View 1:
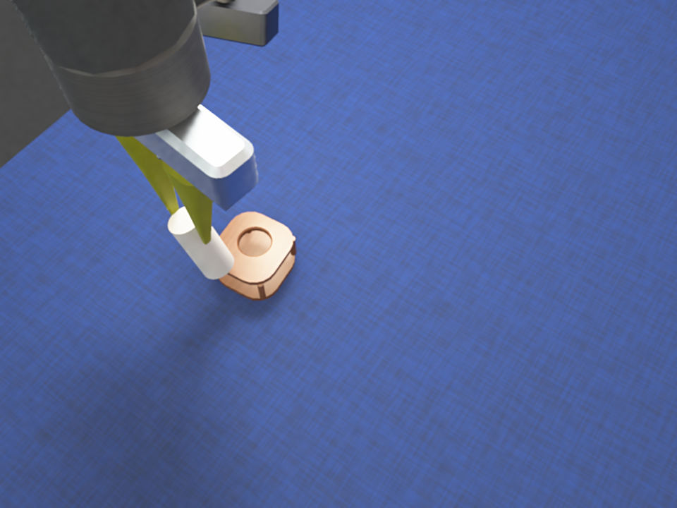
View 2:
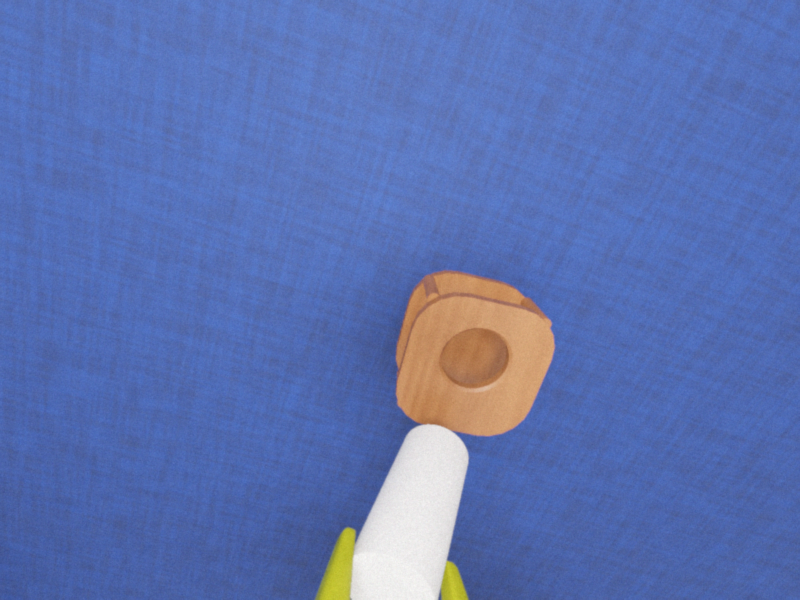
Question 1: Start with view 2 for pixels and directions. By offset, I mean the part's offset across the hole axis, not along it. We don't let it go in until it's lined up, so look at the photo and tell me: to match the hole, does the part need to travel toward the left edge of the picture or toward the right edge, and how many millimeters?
Toward the right edge, 23 mm
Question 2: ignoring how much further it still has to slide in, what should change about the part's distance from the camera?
make it closer
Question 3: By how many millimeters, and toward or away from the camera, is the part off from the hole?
29 mm away from the camera.
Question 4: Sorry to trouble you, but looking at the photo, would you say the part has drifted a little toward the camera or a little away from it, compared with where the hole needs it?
away
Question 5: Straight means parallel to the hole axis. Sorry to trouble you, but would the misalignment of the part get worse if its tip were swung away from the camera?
Yes
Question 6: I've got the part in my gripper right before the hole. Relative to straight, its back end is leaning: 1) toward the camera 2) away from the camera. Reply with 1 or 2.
1
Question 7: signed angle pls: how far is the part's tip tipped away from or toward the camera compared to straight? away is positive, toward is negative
+7°
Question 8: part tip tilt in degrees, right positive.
17
